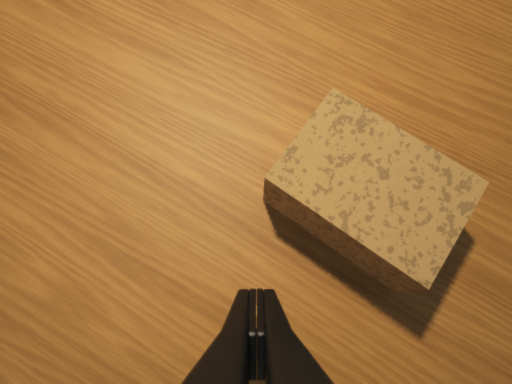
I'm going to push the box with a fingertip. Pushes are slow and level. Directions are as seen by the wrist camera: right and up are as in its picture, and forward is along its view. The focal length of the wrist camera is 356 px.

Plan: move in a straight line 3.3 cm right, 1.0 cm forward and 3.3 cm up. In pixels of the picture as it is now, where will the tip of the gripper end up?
[345, 210]

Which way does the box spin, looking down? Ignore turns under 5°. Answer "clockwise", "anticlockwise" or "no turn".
no turn

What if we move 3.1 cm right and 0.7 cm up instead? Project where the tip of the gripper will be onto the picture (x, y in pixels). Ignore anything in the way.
[348, 286]

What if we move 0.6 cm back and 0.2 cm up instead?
[256, 309]
